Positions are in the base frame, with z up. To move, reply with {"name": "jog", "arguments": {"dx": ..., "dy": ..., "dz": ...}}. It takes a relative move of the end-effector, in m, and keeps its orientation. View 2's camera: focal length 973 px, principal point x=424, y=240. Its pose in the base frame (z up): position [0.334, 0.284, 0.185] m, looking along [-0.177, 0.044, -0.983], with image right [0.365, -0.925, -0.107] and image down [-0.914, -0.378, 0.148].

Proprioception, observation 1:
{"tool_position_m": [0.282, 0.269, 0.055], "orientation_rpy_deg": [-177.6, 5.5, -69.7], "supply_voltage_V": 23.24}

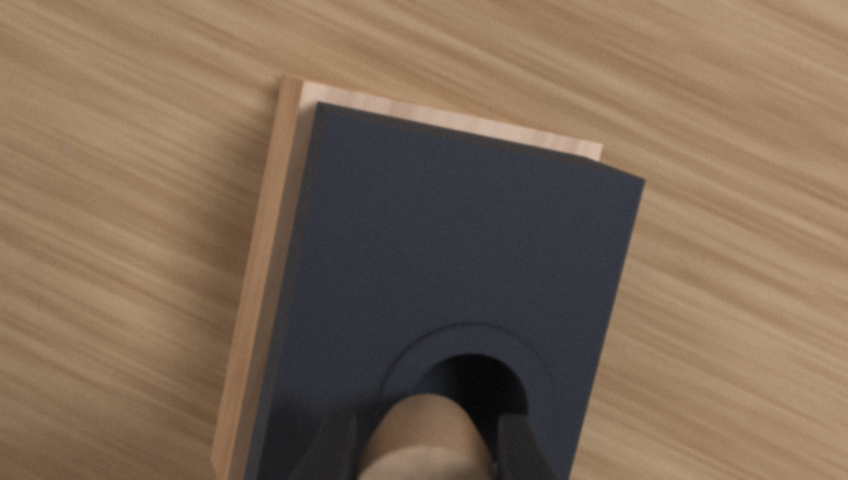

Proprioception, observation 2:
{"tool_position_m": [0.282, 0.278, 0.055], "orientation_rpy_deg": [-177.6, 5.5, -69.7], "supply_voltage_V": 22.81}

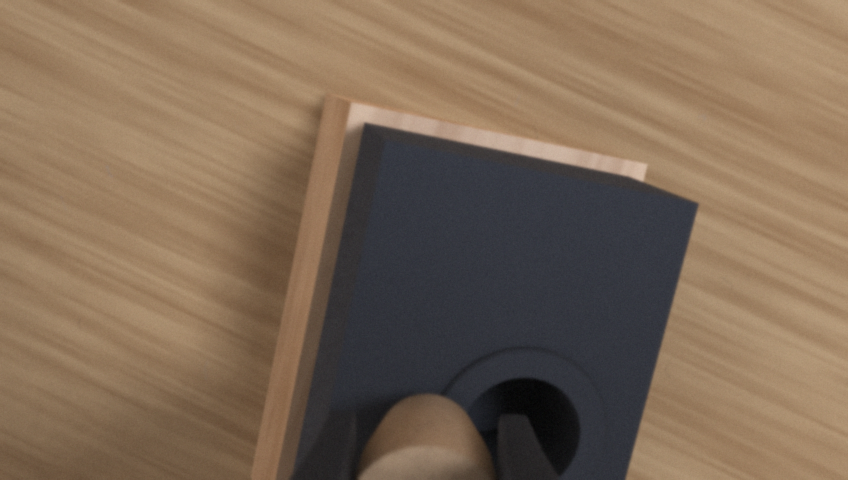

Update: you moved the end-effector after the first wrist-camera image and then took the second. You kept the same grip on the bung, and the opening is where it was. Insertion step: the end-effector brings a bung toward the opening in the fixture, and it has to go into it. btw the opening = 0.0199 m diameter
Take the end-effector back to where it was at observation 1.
{"name": "jog", "arguments": {"dx": 0.000, "dy": -0.009, "dz": 0.000}}
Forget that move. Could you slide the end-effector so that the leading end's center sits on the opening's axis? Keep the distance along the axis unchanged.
{"name": "jog", "arguments": {"dx": 0.004, "dy": -0.014, "dz": -0.004}}
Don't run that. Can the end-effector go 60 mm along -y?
{"name": "jog", "arguments": {"dx": 0.000, "dy": -0.060, "dz": 0.000}}
